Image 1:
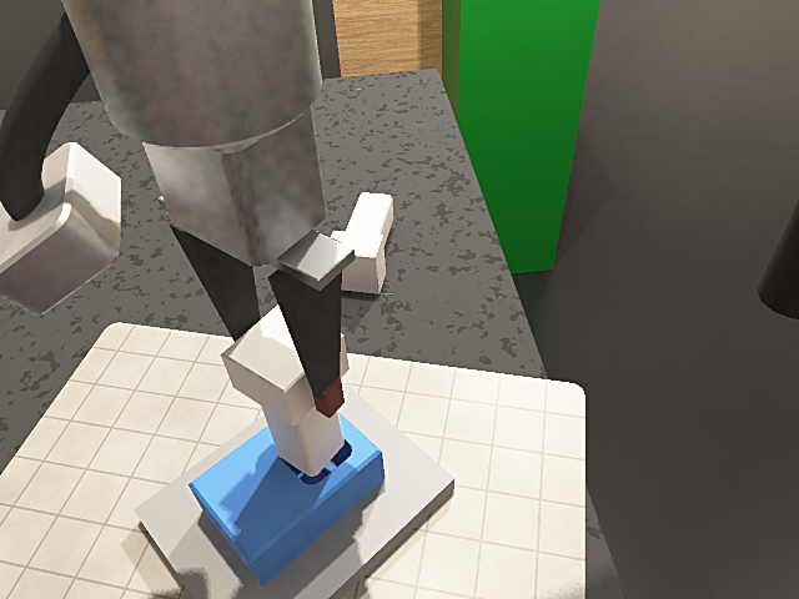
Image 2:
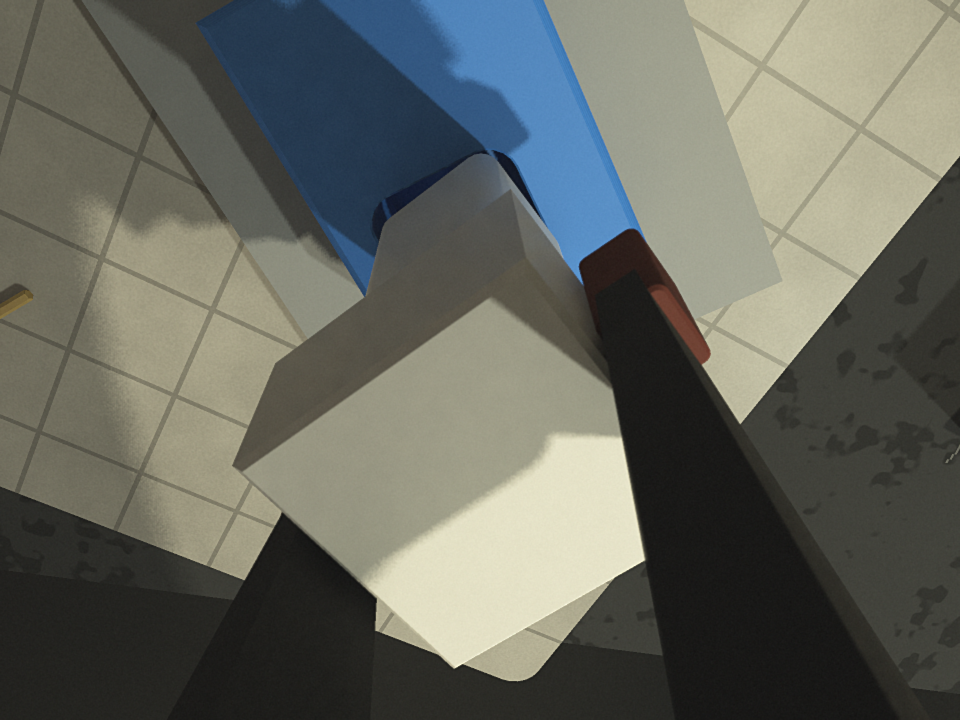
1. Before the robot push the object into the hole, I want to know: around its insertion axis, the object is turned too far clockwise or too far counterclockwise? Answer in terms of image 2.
Too far counterclockwise
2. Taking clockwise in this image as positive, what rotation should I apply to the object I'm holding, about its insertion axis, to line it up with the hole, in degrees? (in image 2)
+10°
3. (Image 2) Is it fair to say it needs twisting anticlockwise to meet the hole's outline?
No
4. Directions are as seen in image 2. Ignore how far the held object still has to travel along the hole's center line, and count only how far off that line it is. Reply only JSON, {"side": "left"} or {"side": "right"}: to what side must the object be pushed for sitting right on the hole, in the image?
{"side": "left"}
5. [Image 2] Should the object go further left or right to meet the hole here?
left
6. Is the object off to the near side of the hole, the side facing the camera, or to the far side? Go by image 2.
near
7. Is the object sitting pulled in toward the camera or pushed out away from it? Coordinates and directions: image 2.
Pulled in toward the camera, 1.7 mm.
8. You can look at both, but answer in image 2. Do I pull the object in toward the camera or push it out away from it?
Push it out away from the camera, 1.7 mm.
